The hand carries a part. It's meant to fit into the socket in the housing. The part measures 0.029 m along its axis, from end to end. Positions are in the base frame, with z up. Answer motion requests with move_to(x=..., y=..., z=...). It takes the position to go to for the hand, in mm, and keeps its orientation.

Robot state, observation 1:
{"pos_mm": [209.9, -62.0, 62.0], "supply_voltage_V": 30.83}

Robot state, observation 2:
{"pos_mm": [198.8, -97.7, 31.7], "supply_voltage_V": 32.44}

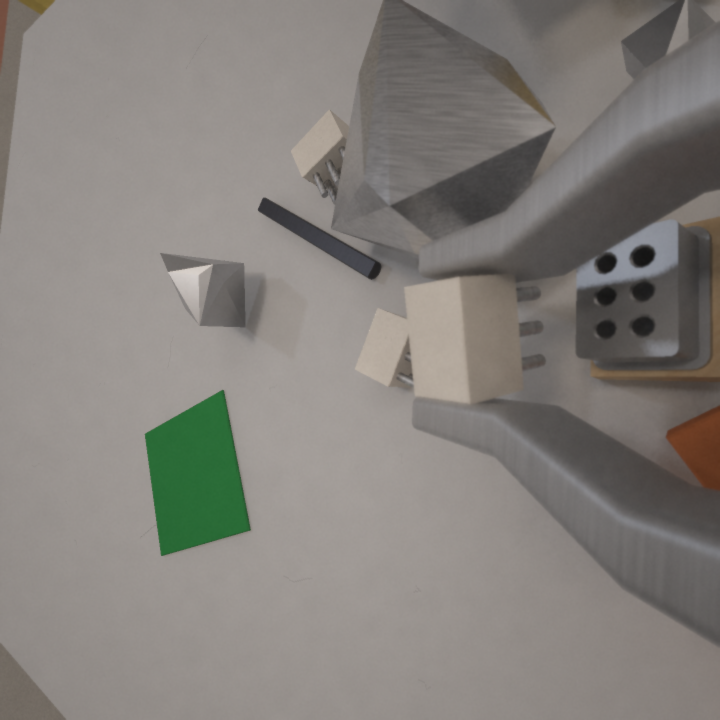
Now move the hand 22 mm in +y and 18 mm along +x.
move_to(x=216.8, y=-75.7, z=31.7)
